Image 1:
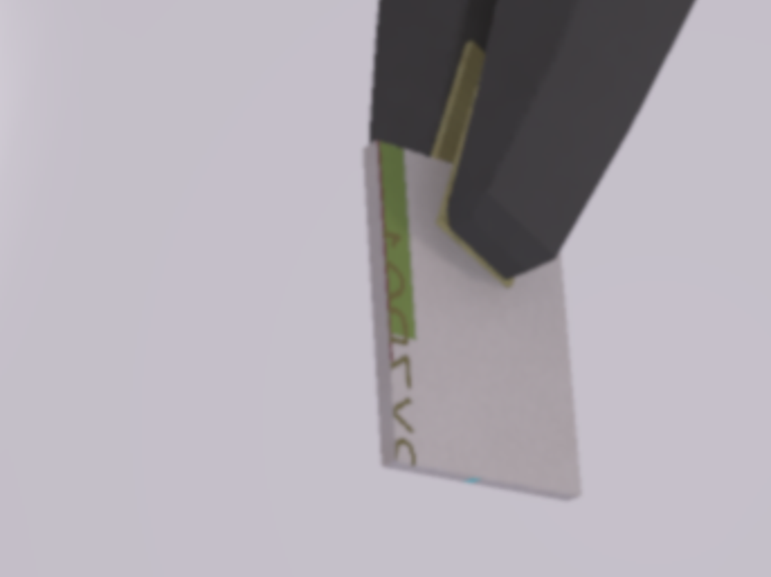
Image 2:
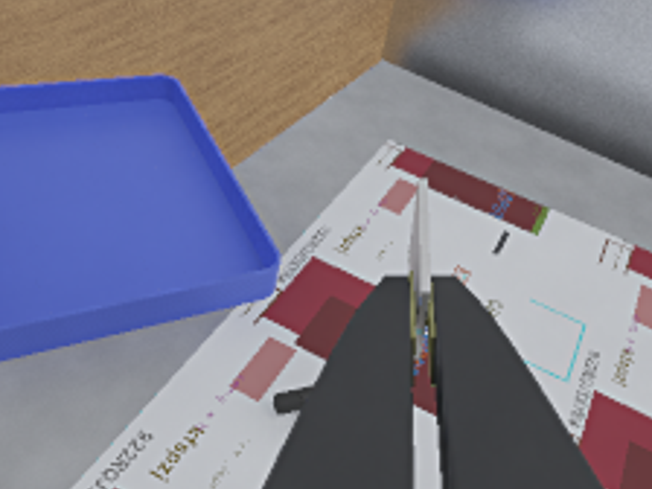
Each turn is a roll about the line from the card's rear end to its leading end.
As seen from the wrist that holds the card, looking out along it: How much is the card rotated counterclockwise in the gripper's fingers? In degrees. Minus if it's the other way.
-5
